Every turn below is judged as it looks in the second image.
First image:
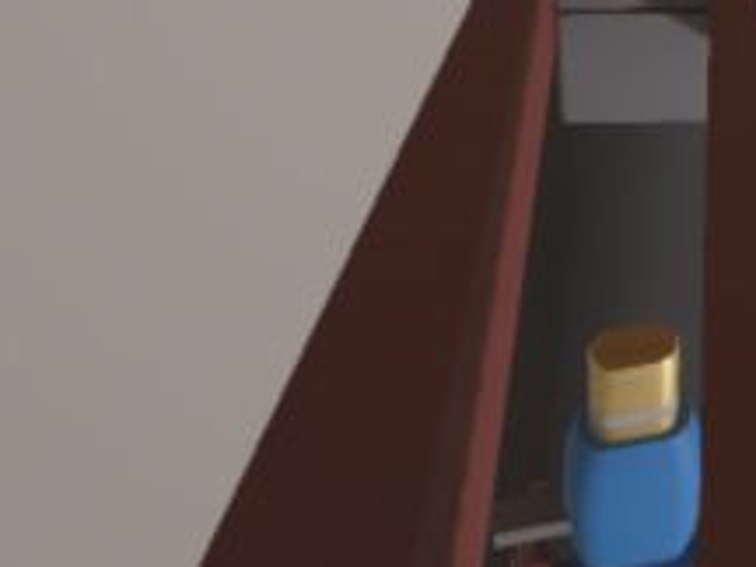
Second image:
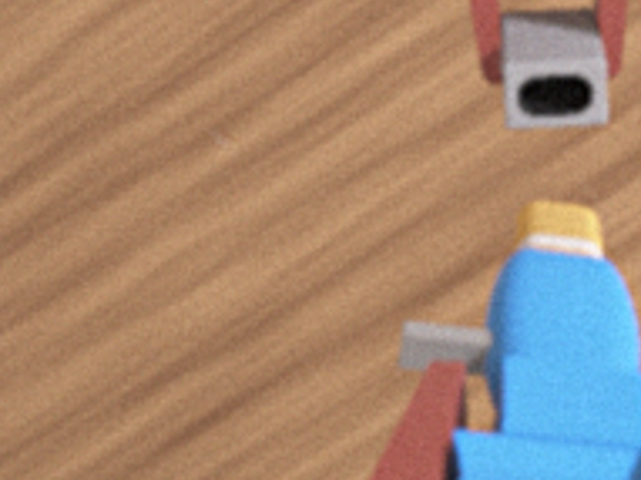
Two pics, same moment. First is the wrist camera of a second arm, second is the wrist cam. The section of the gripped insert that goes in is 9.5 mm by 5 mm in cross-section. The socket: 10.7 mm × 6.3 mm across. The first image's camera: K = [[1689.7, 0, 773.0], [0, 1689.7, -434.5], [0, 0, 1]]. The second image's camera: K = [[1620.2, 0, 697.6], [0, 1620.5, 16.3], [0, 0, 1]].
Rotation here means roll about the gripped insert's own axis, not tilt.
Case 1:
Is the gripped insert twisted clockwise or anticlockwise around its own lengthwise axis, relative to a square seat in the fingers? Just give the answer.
Clockwise
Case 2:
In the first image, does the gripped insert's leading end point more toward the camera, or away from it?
Toward
